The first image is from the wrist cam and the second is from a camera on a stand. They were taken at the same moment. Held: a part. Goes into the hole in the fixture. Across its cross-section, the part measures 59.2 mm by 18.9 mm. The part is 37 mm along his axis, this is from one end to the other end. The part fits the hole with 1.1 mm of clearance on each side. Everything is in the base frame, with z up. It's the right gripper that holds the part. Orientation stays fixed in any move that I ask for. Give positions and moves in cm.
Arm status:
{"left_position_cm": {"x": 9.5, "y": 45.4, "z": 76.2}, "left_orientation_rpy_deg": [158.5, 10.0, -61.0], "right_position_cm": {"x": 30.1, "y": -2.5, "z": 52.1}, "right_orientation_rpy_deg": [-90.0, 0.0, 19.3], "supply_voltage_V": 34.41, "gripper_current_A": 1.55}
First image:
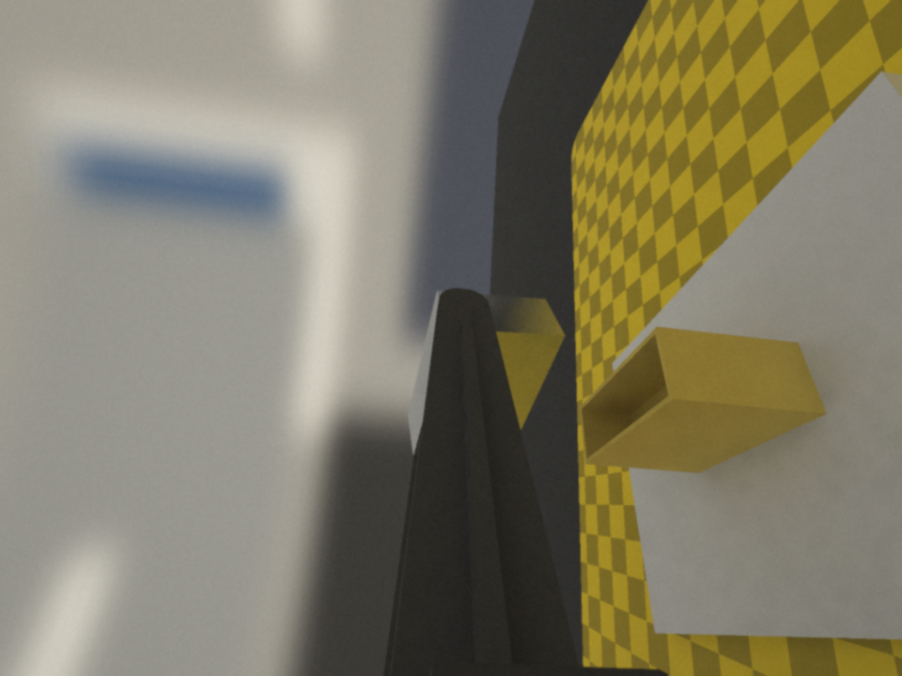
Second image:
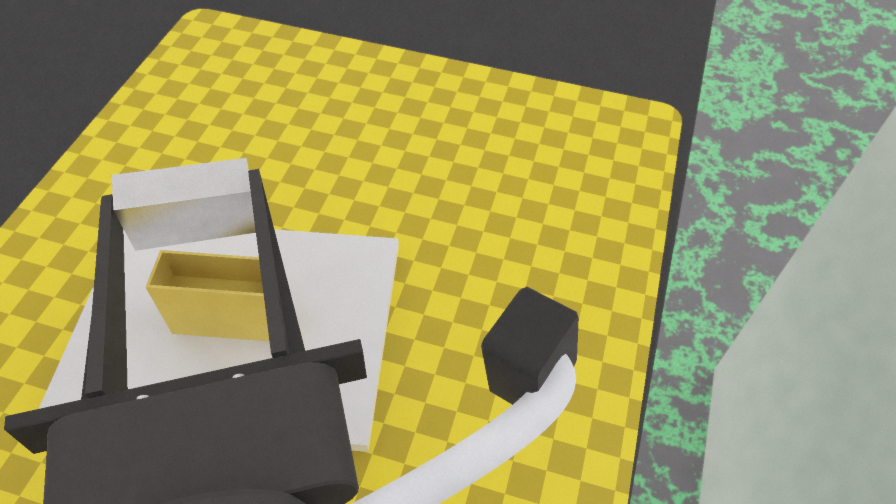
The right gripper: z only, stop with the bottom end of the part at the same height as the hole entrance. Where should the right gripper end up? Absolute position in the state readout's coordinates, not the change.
{"x": 30.1, "y": -2.5, "z": 48.9}
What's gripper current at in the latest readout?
1.55 A
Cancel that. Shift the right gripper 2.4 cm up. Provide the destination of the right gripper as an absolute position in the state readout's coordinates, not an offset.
{"x": 30.1, "y": -2.5, "z": 54.5}
